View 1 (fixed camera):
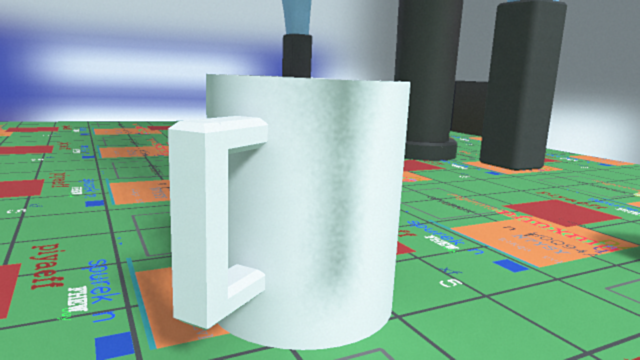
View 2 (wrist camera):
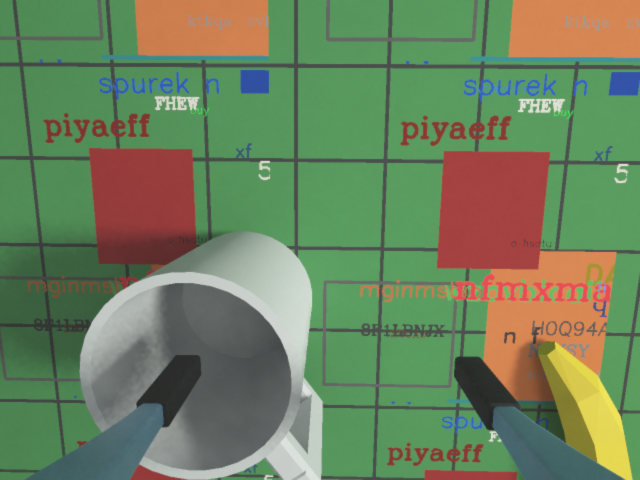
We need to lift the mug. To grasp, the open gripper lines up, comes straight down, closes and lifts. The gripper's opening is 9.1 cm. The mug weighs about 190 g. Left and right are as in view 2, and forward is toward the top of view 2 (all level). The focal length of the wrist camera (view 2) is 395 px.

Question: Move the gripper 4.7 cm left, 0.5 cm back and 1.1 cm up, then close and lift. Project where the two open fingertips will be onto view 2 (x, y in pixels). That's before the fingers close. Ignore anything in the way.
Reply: (53, 392) and (321, 394)

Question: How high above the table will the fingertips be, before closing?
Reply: 8.3 cm

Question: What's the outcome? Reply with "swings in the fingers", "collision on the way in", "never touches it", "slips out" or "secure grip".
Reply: secure grip

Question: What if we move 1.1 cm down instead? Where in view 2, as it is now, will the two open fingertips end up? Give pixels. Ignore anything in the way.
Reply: (210, 351) and (444, 352)

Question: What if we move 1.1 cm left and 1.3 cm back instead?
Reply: (172, 398) and (420, 400)

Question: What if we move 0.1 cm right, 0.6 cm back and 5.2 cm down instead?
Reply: (237, 326) and (422, 327)

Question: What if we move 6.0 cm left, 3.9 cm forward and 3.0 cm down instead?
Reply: (76, 244) and (291, 244)

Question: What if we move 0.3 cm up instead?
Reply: (198, 369) and (456, 371)

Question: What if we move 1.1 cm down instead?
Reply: (210, 351) and (444, 353)

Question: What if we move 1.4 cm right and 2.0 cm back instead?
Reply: (241, 416) and (489, 419)

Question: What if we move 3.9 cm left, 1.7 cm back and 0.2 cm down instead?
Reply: (100, 404) and (343, 406)
